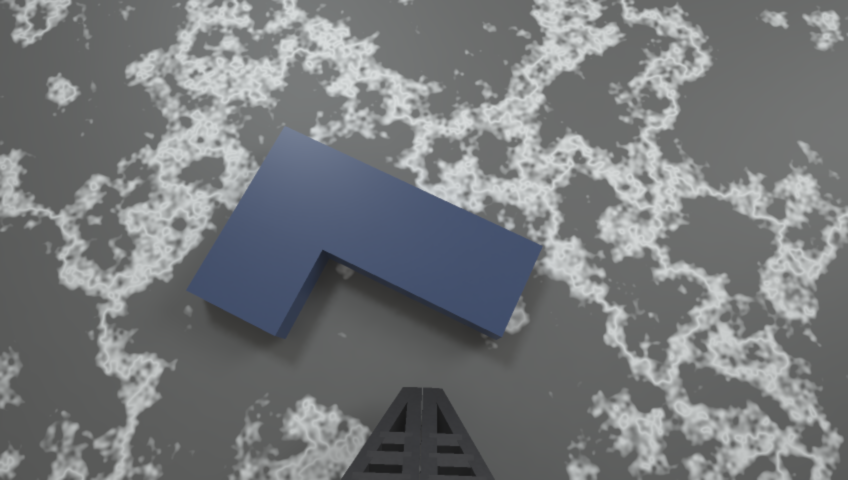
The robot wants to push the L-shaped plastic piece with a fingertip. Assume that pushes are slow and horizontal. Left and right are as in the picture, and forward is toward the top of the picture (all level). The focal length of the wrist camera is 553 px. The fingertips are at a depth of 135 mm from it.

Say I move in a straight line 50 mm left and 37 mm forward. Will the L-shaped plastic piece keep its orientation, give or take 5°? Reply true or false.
false
